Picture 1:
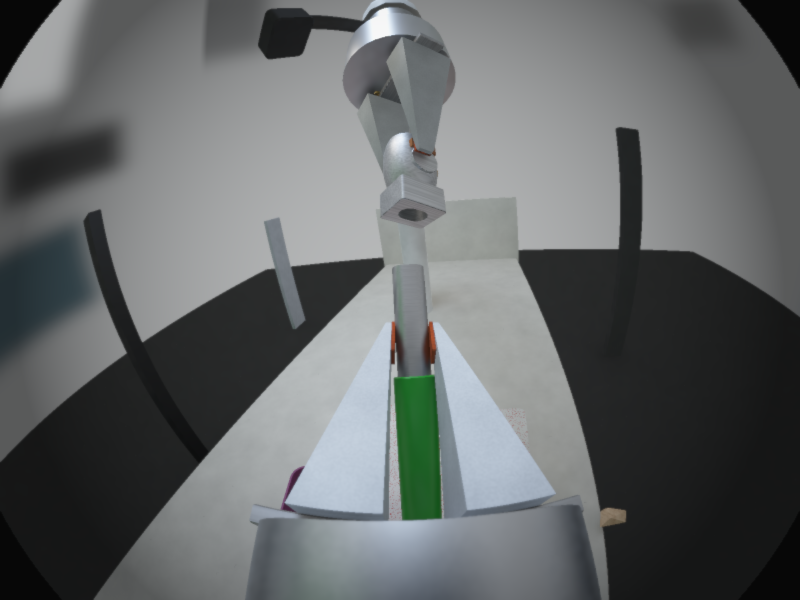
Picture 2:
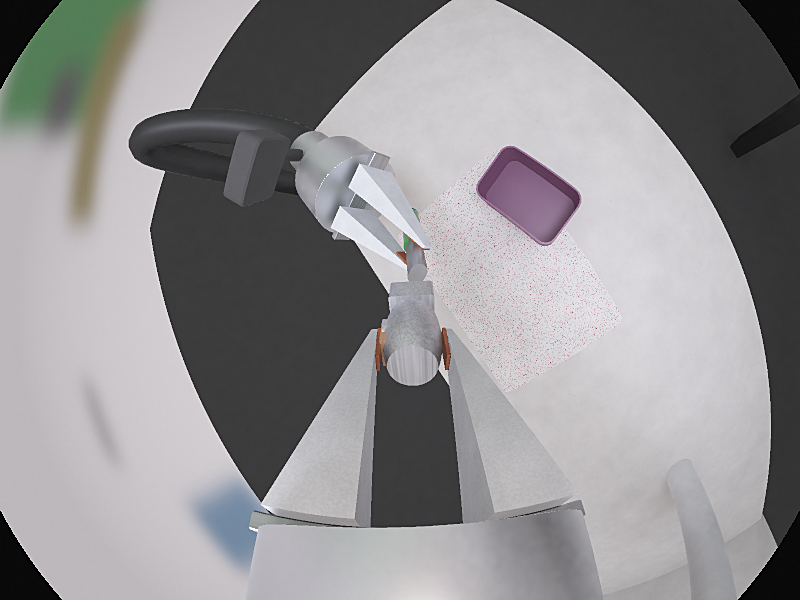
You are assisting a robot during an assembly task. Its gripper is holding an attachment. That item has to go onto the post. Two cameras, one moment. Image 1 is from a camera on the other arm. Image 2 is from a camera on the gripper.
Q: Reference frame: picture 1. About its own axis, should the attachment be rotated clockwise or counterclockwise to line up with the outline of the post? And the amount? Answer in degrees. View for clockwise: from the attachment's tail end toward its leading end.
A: clockwise, 29°
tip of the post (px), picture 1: (407, 268)
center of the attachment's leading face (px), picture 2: (412, 302)
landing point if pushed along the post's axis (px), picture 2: (410, 278)
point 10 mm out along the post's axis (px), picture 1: (406, 249)
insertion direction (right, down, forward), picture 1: [0.05, 0.97, -0.24]

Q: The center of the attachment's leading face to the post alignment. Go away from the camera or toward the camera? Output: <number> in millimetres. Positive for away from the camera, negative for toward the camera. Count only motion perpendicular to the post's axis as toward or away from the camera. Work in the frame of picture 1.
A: +2.2

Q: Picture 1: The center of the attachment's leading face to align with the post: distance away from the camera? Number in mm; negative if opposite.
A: +2.2
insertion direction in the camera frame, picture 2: [0.00, -0.55, 0.84]
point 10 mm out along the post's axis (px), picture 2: (418, 282)

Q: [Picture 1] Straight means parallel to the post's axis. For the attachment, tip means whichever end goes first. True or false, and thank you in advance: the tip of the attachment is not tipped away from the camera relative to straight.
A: False
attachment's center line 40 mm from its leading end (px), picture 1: (409, 156)

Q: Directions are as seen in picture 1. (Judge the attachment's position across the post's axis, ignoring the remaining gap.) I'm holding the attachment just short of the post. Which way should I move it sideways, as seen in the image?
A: Left.

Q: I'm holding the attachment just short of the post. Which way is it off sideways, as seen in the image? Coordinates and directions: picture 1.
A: Right.
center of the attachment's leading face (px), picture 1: (413, 215)
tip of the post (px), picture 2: (417, 274)

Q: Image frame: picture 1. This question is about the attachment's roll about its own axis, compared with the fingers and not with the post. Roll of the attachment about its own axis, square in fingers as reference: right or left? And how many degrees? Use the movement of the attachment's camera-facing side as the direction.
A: right, 4°
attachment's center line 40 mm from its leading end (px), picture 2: (412, 352)
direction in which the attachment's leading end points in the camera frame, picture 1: [0.03, 0.98, -0.21]
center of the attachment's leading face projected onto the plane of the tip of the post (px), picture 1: (417, 266)

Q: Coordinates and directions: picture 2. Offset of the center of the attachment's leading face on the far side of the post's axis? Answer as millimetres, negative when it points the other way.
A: +2.3

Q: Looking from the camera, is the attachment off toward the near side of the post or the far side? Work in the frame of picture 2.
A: Far side
